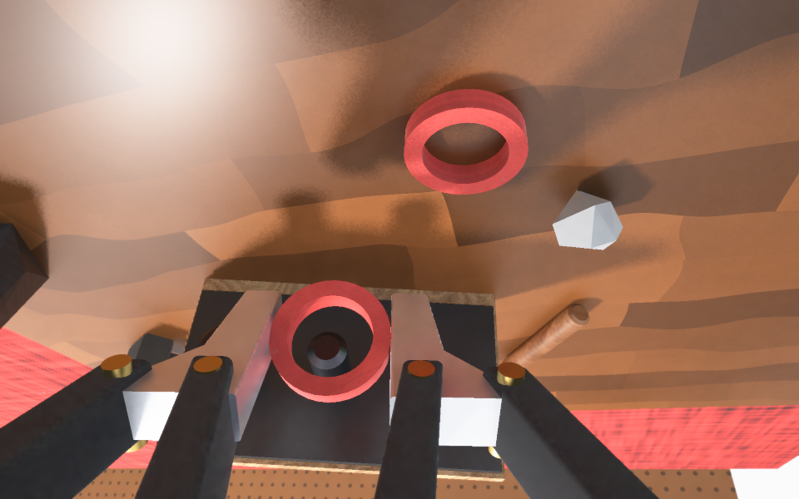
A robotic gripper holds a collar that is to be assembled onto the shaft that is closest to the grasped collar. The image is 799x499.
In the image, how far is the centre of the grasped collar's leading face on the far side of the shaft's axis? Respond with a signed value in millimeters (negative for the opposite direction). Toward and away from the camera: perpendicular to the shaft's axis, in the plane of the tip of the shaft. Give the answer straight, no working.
-6.2

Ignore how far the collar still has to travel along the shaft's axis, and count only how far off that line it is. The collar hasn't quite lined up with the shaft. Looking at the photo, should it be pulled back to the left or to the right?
It should be pulled back to the left.

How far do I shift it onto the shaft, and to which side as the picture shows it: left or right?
1.6 mm to the left

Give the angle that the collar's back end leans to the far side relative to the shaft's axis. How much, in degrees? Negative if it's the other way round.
-3

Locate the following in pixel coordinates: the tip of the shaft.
[326, 347]

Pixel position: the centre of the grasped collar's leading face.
[332, 343]

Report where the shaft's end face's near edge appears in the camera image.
[329, 359]

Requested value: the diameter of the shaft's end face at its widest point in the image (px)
27 px

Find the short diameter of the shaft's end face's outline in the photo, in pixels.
24 px

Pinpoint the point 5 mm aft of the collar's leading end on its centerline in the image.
[330, 335]

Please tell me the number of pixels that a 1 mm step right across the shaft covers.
4.1

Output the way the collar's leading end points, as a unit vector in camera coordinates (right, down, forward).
[-0.01, 0.50, 0.87]

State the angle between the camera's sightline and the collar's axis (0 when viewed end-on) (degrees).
21 deg

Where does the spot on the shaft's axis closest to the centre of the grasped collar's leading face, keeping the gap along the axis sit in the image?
[319, 320]

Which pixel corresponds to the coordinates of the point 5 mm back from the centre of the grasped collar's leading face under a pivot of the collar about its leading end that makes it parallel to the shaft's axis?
[330, 334]

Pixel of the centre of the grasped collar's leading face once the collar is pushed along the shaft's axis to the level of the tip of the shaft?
[338, 368]
